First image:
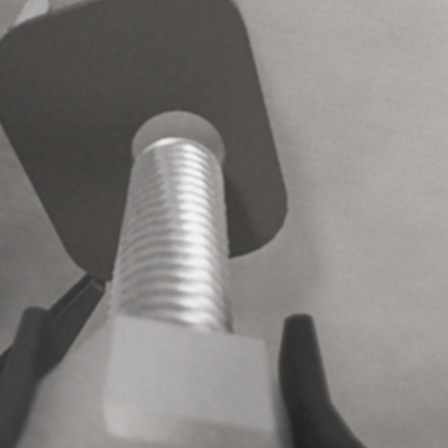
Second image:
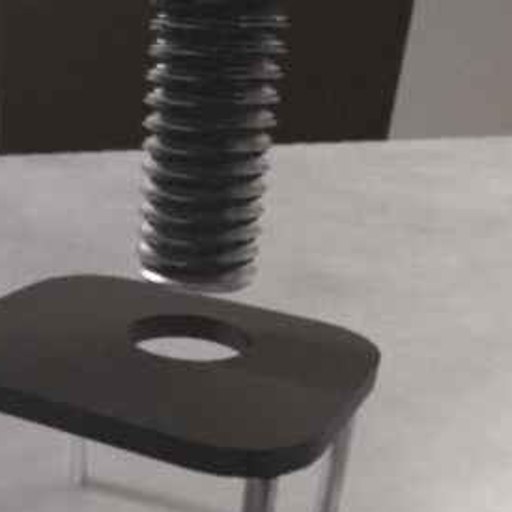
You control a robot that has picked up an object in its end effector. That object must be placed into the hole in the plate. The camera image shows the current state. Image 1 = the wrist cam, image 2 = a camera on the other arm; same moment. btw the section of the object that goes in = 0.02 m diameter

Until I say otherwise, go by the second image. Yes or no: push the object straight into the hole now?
Yes. It's lined up and straight, so push it straight in.
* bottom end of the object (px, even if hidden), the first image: (177, 178)
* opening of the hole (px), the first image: (178, 156)
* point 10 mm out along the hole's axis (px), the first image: (177, 177)
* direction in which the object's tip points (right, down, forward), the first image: [0.00, -0.62, 0.78]
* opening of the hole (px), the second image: (188, 335)
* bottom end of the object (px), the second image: (194, 276)
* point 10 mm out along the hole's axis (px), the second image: (194, 277)
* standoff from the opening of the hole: 10.2 mm
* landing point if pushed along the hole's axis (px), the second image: (188, 335)
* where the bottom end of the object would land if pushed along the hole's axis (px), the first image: (178, 156)
